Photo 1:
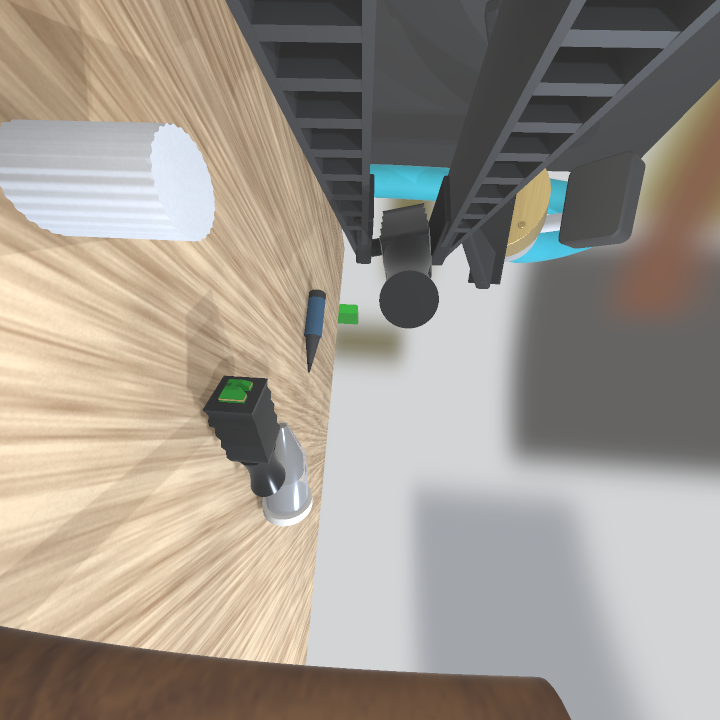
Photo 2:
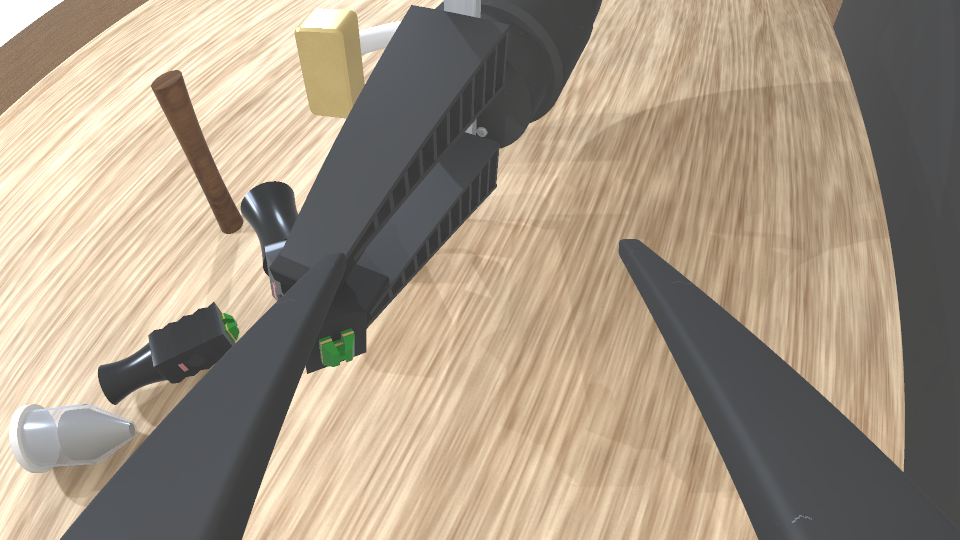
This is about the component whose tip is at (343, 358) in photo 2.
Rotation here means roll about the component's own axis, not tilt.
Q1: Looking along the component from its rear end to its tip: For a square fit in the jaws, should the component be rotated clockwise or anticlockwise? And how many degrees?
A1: clockwise, 12.7 degrees
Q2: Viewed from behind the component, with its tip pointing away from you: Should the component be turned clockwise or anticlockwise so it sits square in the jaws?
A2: clockwise
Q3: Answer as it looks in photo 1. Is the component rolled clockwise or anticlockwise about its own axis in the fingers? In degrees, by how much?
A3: anticlockwise, 12.7 degrees
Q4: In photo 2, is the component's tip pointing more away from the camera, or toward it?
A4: toward
